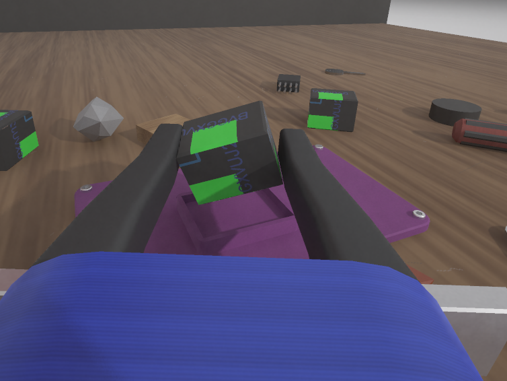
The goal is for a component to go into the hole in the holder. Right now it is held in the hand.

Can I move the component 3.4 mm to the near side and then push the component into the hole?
Not yet. That move goes the wrong way. Tilt the component's top 18 degrees right and 9 degrees to the far side, pivoting on its lower end. Twist it 24 degrees counterclockwise, as seen from its top. Shift the component 3.4 mm to the far side. Then guide it straight in.
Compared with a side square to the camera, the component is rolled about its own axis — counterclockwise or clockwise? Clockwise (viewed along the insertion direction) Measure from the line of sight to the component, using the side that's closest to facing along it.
clockwise
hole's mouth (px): [235, 205]
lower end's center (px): [240, 176]
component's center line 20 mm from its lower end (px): [224, 134]
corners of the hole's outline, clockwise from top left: [181, 195], [260, 179], [294, 215], [203, 238]
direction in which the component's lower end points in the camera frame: [0.30, 0.80, 0.52]
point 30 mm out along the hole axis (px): [237, 139]
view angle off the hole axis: 56 degrees
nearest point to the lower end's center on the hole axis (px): [236, 171]
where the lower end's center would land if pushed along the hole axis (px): [239, 210]
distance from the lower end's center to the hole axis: 3.7 mm
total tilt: 20 degrees
